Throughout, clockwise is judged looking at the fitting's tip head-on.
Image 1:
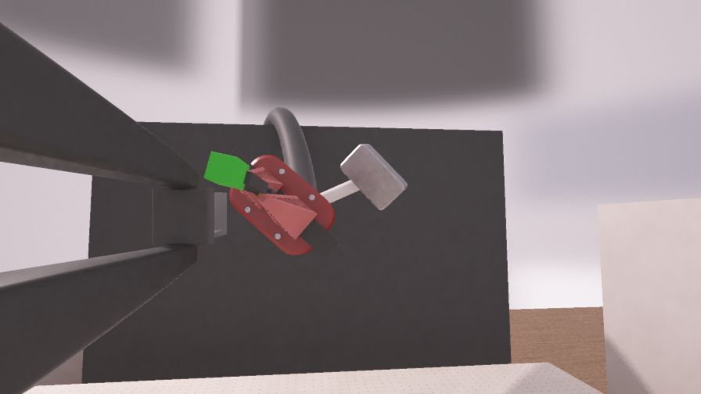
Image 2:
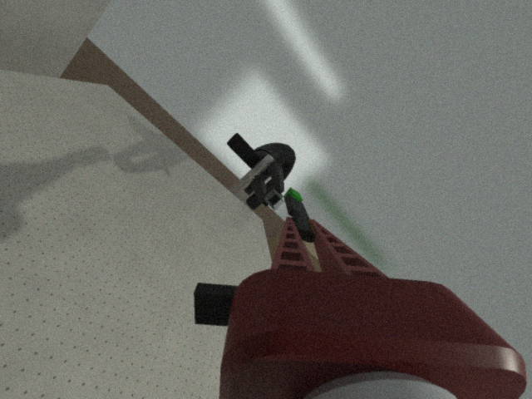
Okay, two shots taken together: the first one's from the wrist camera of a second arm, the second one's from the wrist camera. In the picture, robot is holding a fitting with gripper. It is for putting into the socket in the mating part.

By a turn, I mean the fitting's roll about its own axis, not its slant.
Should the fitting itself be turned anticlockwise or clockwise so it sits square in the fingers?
Clockwise
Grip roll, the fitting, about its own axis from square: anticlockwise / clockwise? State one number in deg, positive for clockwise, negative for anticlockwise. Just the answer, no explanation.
-28
